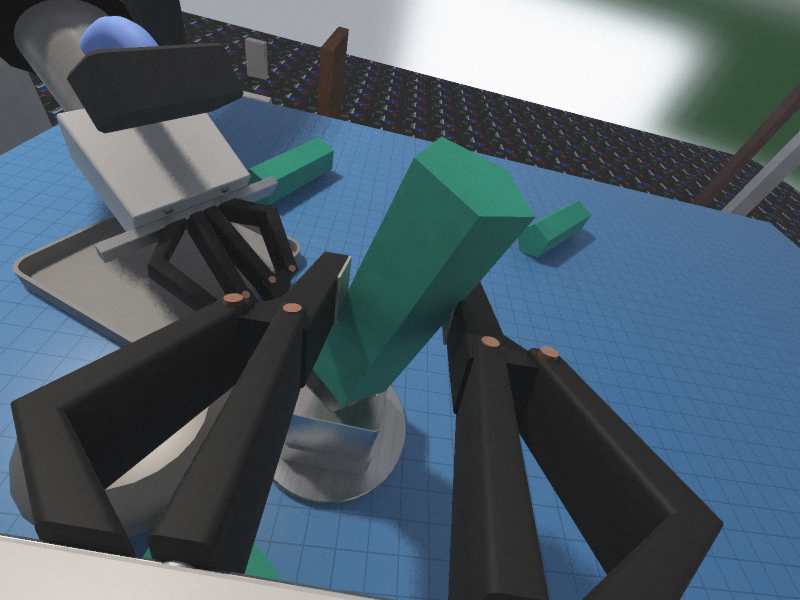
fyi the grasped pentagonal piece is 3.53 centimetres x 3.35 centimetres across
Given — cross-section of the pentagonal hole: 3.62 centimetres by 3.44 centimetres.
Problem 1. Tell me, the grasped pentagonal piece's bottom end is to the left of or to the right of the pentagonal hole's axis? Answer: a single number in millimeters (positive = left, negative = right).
-3.6
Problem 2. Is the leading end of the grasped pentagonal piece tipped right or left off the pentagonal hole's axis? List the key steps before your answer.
Leading end at (351, 368)
50 mm back along its center line: (395, 301)
If it were straight, that would be at (368, 292)
The difference has a component of 28.3 px right
At about 2.79 px/mm, that's 28.3 / 2.79 = 10.1 mm
Its upper end leans asin(10.1 / 50) = 12° that way, so its leading end points left
Final answer: left
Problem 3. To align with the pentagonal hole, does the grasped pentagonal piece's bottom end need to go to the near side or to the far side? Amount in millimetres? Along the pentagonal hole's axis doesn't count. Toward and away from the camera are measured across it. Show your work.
Leading end at (351, 368), pentagonal hole at (341, 375)
Gap along the axis ≈ 16.7 mm
Pushed straight in, it lands at (346, 386)
Its miss has a component of 10.0 px to the near side
Scale that way ≈ 1.82 px/mm
Offset = 10.0 / 1.82 = 5.5 mm
Final answer: far side, 5.5 mm
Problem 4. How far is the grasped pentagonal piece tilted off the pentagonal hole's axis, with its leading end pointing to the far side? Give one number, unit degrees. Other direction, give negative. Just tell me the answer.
1
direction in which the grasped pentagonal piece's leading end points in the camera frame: [-0.40, 0.62, 0.68]
